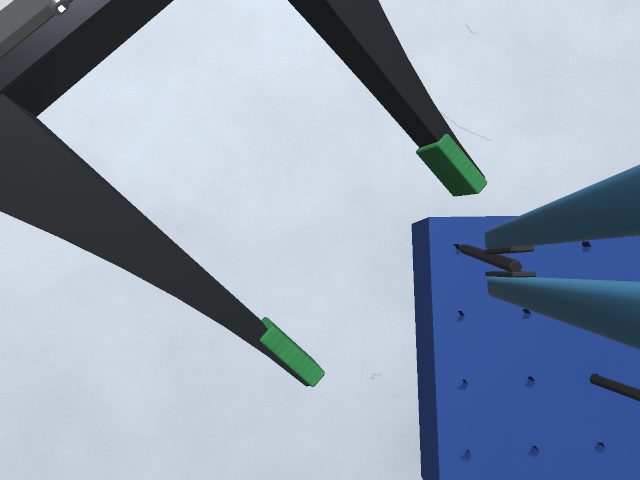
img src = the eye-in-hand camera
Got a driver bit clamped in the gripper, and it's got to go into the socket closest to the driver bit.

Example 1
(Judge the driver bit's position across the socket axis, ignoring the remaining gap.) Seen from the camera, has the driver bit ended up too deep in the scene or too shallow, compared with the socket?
Too deep
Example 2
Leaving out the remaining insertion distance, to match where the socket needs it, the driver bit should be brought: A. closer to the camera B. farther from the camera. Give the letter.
A
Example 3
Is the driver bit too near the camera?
No
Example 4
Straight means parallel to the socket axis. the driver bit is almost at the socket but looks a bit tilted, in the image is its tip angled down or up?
its tip is angled up.
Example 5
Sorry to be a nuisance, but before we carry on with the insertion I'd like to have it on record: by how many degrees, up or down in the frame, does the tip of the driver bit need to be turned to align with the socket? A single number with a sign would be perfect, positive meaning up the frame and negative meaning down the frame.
-9°
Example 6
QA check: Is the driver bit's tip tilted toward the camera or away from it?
The tip is tilted 6° away from the camera.
